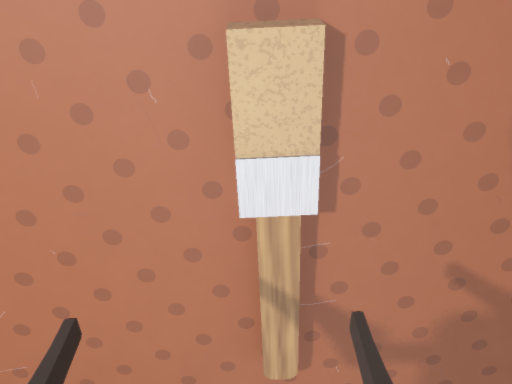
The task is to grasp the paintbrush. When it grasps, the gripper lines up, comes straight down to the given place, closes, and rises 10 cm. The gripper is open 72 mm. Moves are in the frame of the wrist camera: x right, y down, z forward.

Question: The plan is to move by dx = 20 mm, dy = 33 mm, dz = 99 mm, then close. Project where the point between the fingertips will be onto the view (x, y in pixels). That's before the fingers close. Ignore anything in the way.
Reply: (274, 327)

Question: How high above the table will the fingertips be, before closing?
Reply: 6 mm

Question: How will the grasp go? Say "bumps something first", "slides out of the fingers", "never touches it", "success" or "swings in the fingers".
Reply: success
